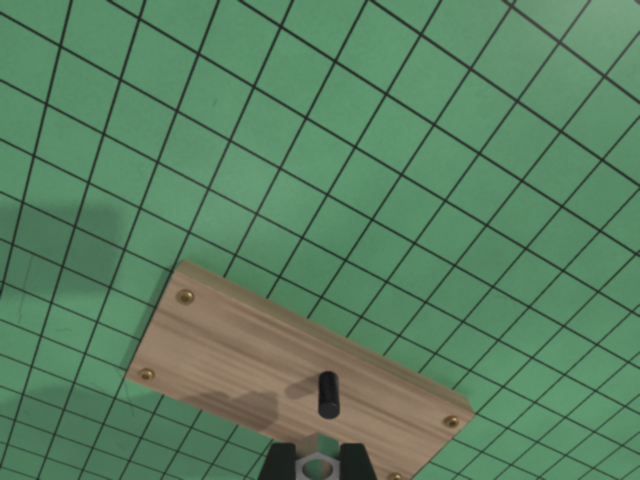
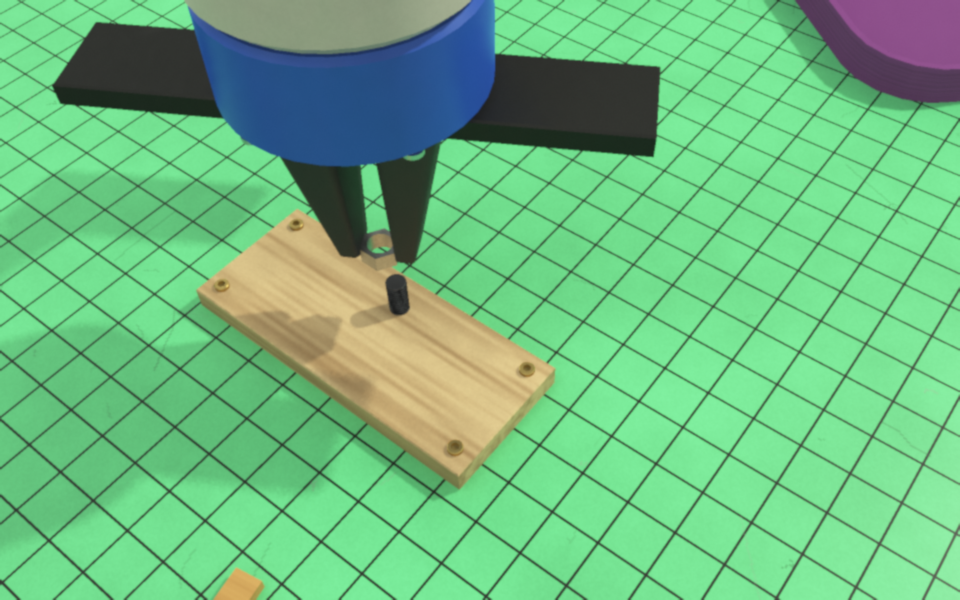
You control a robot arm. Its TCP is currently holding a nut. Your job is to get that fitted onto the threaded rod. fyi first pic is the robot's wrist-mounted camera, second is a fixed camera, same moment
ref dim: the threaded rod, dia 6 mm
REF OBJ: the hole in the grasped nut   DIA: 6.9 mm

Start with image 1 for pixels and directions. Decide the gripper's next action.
Shift the nut 2.9 mm right. Then slide it straight on.
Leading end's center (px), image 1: (317,448)
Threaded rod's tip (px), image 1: (329,411)
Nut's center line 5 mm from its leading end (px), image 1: (317,469)
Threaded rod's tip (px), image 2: (395,281)
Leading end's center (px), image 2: (381,256)
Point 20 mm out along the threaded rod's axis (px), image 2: (388,231)
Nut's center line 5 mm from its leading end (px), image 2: (379,243)
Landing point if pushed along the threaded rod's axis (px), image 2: (385,280)
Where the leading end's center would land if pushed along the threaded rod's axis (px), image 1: (318,411)
